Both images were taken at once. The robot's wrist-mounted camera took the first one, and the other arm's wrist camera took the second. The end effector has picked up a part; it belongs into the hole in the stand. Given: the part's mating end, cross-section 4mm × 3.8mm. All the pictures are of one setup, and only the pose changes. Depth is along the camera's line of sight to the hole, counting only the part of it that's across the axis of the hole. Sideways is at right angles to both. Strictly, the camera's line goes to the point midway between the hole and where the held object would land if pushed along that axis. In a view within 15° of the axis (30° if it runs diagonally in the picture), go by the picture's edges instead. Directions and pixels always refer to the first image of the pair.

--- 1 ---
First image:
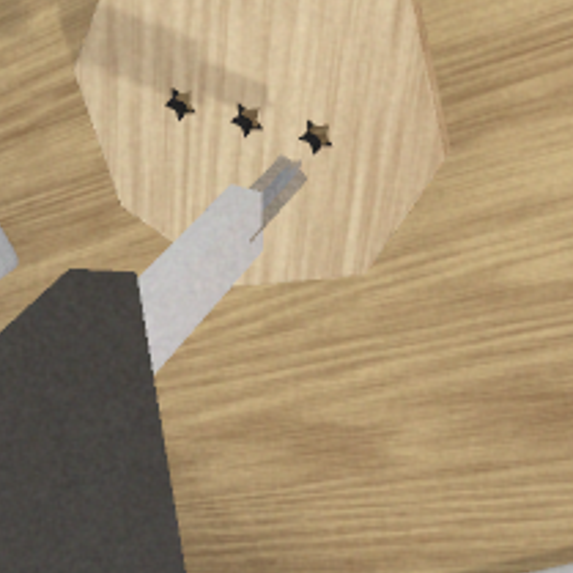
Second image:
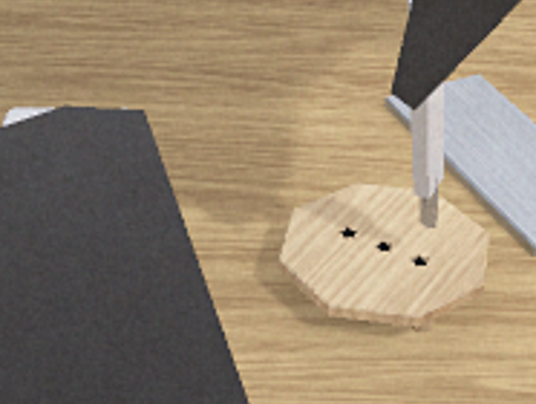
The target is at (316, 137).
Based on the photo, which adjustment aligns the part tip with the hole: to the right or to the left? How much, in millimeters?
Left, 1 mm
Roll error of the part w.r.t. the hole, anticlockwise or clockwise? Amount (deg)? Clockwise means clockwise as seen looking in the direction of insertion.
Anticlockwise, 2 deg
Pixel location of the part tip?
(292, 169)

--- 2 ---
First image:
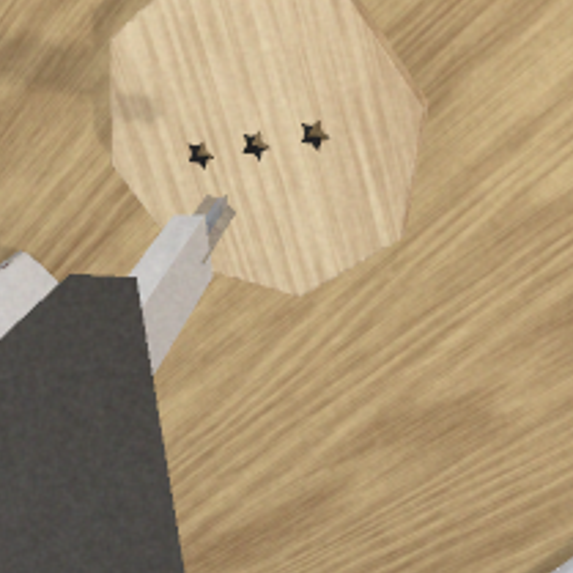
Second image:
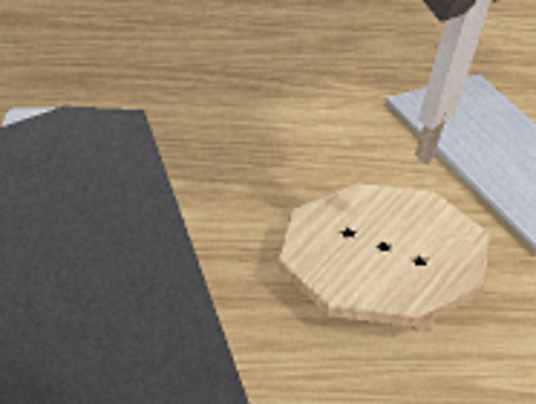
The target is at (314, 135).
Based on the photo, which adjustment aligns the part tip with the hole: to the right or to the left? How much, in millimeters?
Right, 2 mm
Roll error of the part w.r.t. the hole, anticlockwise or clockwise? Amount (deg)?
Clockwise, 12 deg
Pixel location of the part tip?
(219, 206)

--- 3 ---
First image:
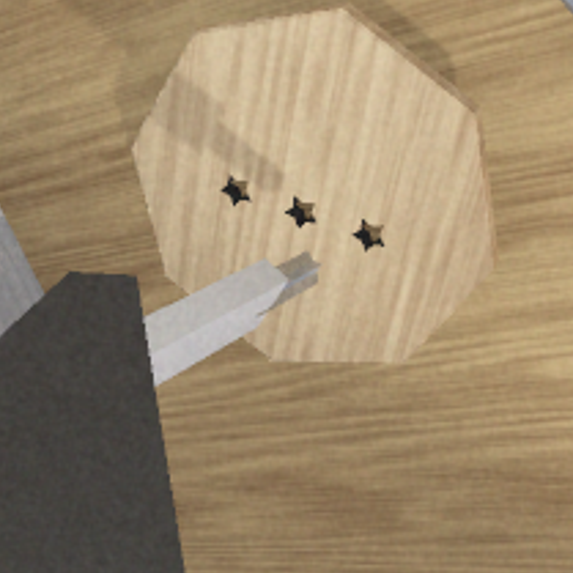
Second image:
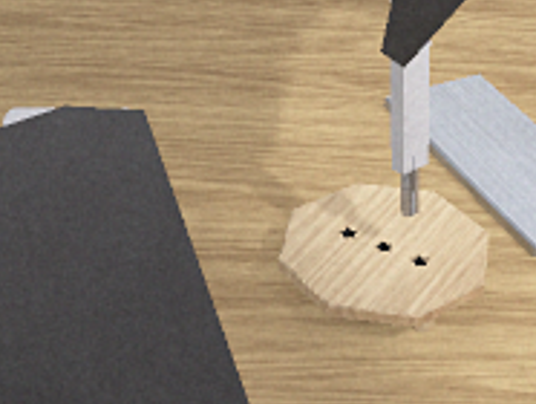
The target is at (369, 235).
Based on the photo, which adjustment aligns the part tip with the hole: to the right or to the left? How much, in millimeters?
Right, 3 mm
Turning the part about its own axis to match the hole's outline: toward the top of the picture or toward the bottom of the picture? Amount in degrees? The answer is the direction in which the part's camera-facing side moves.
Up, 19 deg
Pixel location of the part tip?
(308, 267)

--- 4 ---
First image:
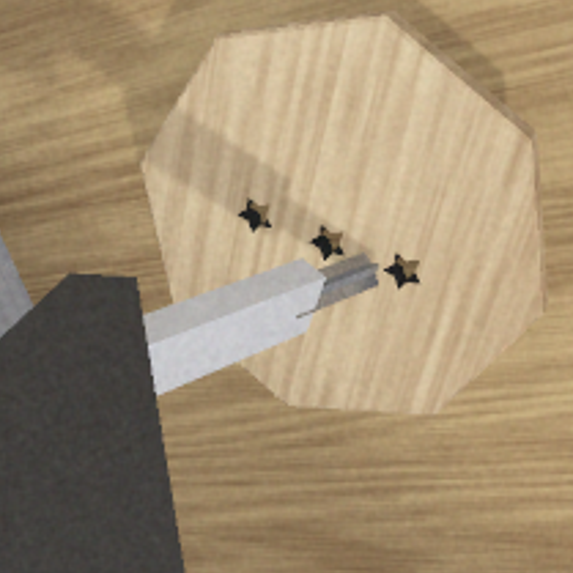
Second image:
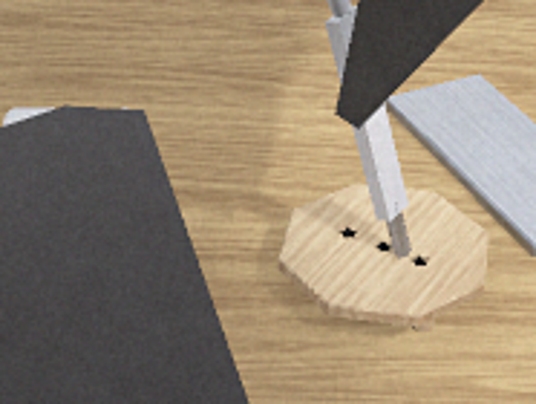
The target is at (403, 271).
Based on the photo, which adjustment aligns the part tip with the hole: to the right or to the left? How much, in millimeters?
Right, 3 mm
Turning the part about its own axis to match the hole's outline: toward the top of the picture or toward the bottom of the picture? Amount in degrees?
Up, 6 deg
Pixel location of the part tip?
(368, 270)

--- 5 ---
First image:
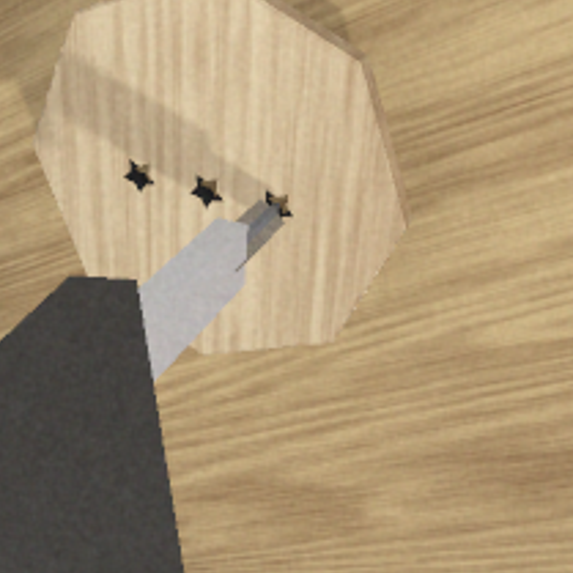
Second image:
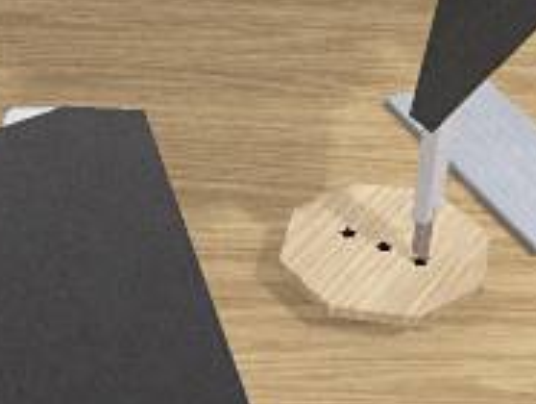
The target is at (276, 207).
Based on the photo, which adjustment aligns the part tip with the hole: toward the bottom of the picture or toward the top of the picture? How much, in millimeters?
0 mm
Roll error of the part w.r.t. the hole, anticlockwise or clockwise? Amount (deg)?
0 deg
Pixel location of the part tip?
(269, 214)

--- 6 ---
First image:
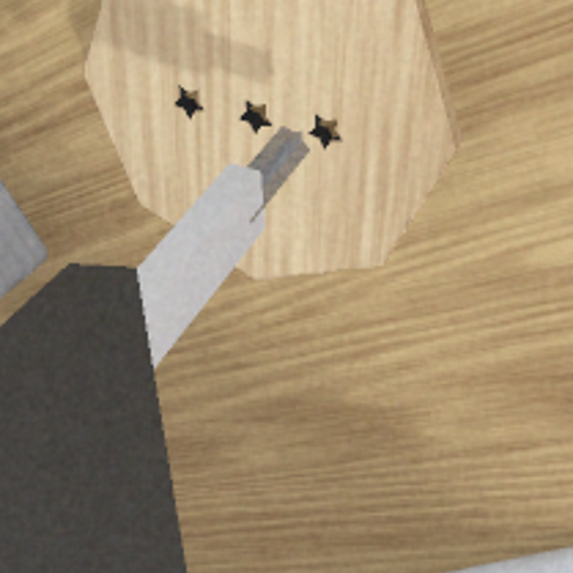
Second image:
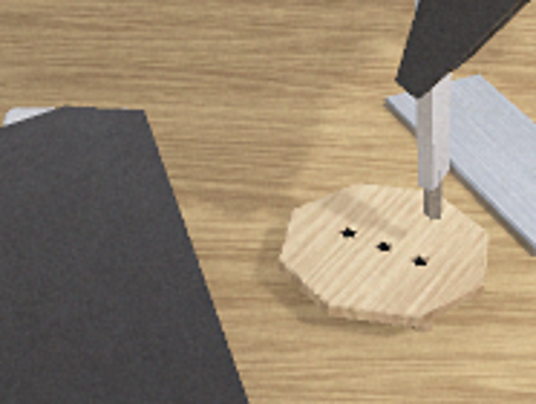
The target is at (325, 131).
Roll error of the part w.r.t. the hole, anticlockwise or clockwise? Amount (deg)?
0 deg
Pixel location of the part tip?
(294, 140)
